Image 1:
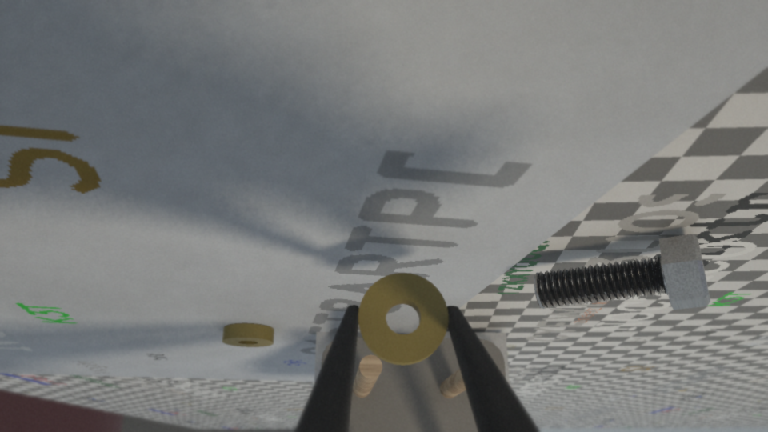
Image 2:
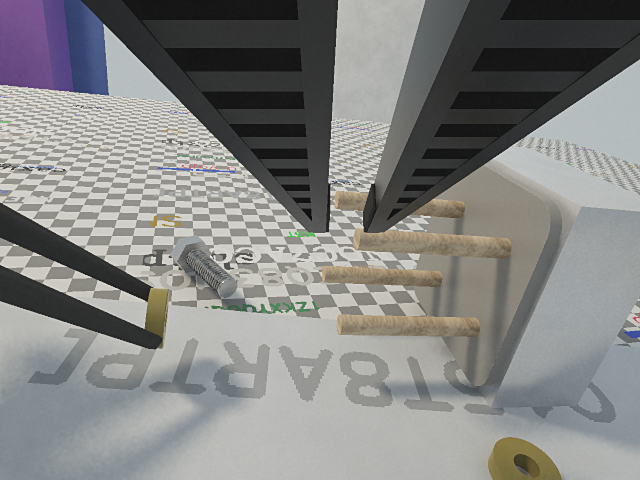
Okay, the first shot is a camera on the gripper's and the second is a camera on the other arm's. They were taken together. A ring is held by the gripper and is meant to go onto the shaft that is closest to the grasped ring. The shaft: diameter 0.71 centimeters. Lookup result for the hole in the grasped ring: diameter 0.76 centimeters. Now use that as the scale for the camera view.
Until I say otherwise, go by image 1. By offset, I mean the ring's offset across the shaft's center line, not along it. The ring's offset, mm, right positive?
3.2 mm
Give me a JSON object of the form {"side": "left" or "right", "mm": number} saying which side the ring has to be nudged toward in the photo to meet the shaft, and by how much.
{"side": "left", "mm": 3.2}
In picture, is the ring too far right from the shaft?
Yes
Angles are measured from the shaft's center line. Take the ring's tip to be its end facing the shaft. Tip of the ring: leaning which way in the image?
Right
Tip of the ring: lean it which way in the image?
Left
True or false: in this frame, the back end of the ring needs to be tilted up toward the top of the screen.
True
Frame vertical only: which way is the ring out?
Toward the top
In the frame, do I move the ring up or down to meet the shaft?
down
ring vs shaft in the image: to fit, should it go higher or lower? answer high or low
low
